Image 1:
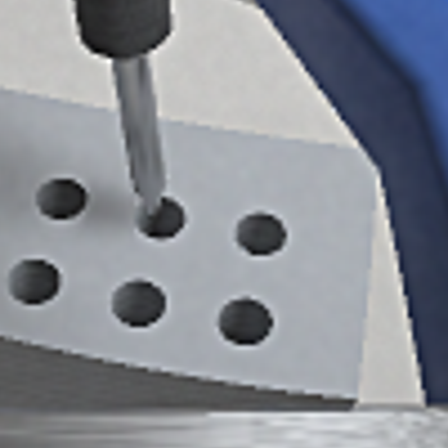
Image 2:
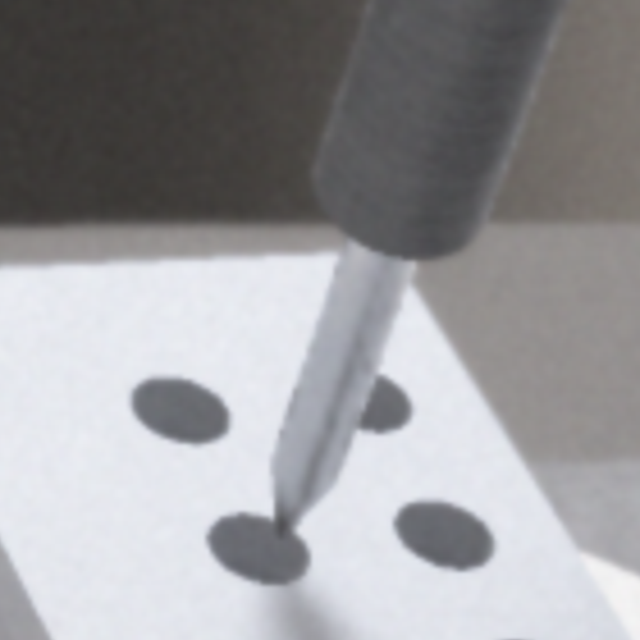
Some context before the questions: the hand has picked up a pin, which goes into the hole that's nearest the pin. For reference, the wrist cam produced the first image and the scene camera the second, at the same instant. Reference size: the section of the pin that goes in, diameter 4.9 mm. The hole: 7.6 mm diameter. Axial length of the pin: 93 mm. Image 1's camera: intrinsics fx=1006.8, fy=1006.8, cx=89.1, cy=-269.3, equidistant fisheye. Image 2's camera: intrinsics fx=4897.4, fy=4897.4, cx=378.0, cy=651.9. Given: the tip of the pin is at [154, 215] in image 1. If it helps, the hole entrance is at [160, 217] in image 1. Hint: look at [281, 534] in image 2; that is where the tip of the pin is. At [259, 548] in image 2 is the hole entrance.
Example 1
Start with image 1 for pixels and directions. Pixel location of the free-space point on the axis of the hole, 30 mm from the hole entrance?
[171, 92]
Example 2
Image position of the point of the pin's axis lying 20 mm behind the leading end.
[139, 119]
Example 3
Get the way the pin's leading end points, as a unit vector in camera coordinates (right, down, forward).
[0.14, 0.92, 0.36]
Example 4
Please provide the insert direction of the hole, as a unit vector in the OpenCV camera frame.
[0.00, 0.86, 0.51]
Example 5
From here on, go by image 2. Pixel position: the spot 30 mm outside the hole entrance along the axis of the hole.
[376, 209]
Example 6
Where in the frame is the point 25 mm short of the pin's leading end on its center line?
[363, 300]
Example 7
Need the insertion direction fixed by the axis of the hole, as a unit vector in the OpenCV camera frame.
[-0.27, 0.73, 0.63]
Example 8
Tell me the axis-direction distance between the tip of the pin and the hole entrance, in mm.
1.9
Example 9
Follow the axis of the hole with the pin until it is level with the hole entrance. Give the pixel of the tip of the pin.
[274, 554]
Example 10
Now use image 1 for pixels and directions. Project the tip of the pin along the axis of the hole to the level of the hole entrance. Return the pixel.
[154, 222]
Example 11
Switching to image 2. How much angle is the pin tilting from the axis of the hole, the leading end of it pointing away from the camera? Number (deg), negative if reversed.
12
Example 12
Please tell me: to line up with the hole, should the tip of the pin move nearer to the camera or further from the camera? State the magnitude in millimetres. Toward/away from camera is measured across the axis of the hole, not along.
0.0 mm
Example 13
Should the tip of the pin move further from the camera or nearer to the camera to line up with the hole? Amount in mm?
0.0 mm
